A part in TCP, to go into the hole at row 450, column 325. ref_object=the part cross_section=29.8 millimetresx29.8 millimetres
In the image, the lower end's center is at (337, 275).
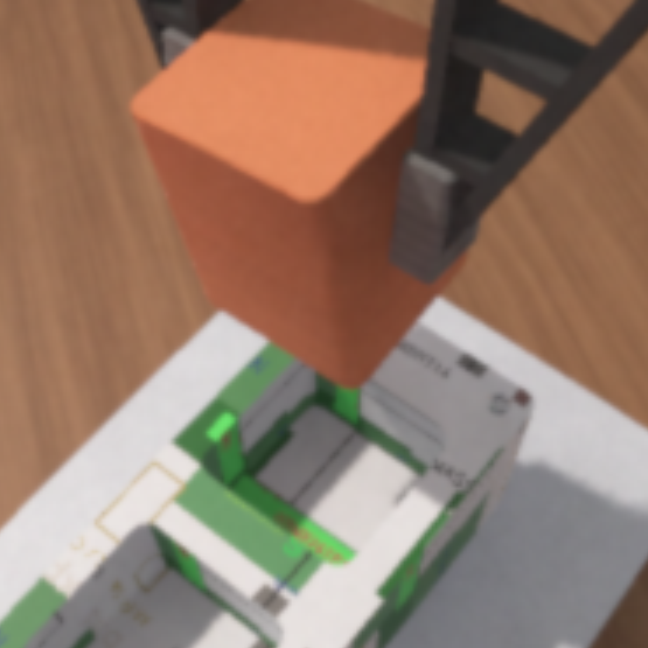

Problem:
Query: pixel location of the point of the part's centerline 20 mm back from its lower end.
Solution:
(320, 192)

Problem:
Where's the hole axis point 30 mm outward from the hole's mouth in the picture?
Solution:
(325, 349)

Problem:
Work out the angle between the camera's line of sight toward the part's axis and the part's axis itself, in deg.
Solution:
35

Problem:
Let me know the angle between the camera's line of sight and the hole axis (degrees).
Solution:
28

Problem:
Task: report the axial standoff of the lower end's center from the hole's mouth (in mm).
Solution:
26.6

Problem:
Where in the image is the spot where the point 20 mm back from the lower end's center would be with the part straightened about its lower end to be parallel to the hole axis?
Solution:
(339, 184)

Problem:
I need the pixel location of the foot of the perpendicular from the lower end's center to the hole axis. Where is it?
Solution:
(325, 362)

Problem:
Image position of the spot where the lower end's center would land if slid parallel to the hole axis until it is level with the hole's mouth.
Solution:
(336, 370)

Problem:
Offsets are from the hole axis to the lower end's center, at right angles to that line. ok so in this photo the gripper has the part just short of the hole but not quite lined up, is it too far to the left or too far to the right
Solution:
too far to the right

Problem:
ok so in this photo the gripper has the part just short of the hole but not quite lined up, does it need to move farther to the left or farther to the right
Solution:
farther to the left

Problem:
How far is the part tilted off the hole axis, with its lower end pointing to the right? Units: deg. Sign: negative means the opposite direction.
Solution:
+7

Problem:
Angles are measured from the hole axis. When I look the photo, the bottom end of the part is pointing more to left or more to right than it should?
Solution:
right

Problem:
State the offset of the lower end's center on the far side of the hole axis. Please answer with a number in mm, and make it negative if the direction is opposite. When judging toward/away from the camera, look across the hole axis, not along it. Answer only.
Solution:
+15.8

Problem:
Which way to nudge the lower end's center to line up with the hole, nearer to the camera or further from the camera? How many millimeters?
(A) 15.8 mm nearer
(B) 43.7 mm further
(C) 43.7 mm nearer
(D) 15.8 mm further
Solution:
A

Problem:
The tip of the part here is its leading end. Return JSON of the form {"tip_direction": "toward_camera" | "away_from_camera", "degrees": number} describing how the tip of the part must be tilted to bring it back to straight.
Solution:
{"tip_direction": "toward_camera", "degrees": 4}

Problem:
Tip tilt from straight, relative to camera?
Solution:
4° away from the camera.
